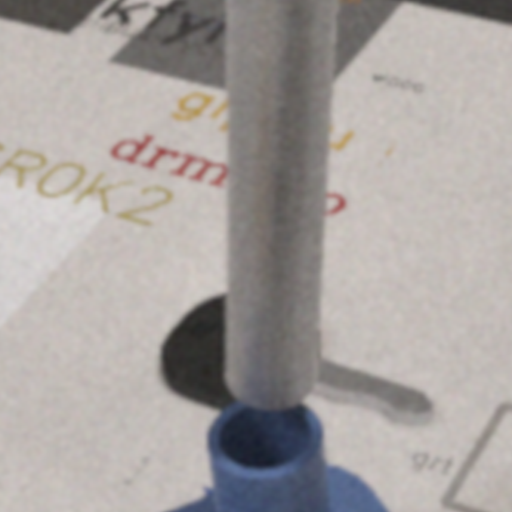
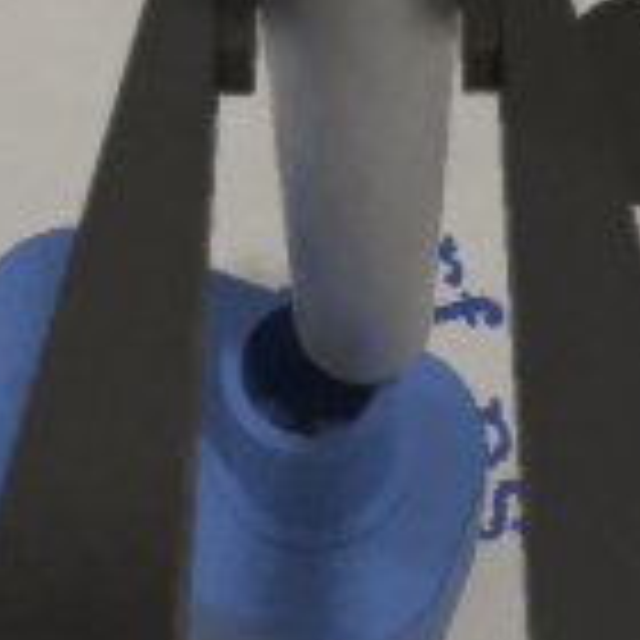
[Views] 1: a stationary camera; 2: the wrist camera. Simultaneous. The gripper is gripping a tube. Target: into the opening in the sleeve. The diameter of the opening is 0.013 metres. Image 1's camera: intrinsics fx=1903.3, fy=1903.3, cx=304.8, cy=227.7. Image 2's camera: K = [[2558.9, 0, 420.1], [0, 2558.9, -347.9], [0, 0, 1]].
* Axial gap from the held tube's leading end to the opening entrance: 0.006 m
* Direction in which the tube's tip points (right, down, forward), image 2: [-0.01, 0.48, 0.88]
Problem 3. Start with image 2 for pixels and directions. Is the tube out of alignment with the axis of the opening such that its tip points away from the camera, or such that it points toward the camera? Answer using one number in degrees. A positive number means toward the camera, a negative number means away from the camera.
-8
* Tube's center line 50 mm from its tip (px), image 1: (279, 102)
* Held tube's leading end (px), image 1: (271, 374)
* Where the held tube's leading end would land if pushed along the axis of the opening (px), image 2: (364, 339)
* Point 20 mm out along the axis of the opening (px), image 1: (251, 328)
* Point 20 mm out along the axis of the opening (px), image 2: (307, 278)
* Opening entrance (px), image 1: (264, 435)
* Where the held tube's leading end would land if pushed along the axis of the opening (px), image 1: (275, 408)
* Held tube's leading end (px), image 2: (364, 312)
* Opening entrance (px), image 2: (310, 366)
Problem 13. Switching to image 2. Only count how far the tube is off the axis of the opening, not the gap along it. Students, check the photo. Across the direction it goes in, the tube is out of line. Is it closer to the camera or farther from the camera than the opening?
Farther
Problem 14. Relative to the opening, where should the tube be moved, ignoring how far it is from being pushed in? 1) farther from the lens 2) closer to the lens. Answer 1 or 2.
2
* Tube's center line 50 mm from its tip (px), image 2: (361, 141)
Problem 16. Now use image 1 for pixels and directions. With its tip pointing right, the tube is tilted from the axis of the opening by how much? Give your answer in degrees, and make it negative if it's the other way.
-5
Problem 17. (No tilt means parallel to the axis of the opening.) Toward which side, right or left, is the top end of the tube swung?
right
